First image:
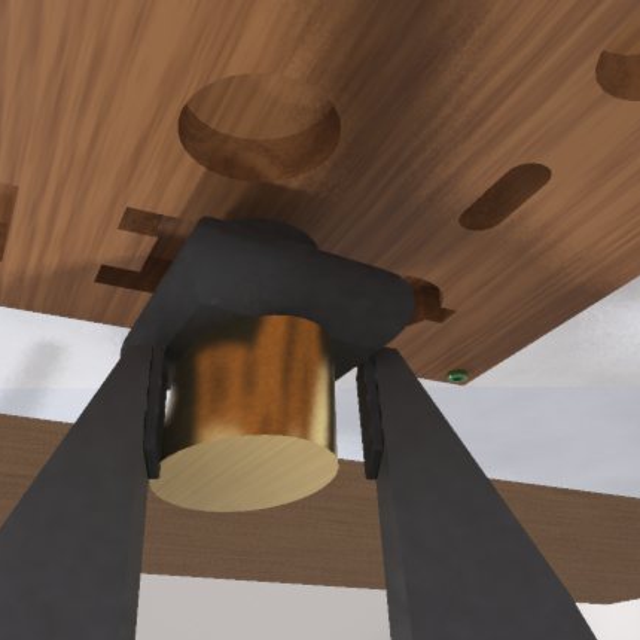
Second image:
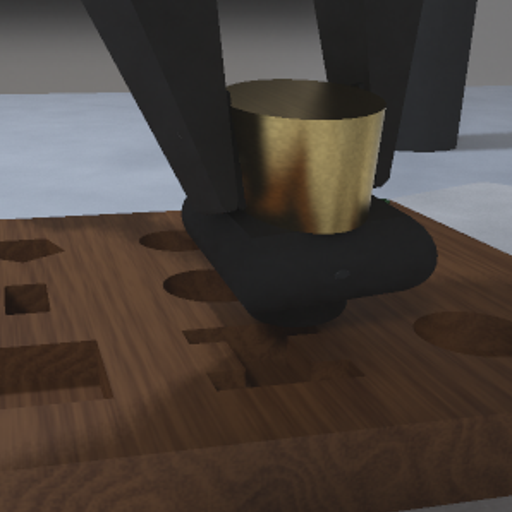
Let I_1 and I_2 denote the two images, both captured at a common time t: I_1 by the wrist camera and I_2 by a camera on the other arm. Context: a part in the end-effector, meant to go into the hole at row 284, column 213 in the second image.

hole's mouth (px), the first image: (259, 132)
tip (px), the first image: (262, 250)
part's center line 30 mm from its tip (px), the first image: (243, 429)
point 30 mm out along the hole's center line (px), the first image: (259, 337)
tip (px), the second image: (294, 305)
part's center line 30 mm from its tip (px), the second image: (295, 142)
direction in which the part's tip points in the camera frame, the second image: [0.07, 0.89, 0.45]
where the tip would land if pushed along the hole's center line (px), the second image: (293, 320)
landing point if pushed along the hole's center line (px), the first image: (262, 235)
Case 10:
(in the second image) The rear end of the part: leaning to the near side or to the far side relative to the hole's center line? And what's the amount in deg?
near side, 3.9 degrees
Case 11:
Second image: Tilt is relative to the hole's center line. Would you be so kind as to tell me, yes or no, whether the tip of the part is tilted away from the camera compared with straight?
Yes
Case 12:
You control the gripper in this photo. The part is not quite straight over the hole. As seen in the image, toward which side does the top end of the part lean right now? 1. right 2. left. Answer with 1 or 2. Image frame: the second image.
2
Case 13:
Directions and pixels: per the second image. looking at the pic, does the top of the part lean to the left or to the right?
left
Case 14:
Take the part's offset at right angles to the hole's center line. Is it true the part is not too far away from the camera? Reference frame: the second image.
Yes
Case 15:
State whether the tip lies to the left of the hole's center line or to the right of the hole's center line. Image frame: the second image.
right
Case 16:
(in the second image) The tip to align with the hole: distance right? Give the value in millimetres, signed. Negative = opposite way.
-16.1
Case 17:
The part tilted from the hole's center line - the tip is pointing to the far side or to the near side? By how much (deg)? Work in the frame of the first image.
near side, 0.6 degrees
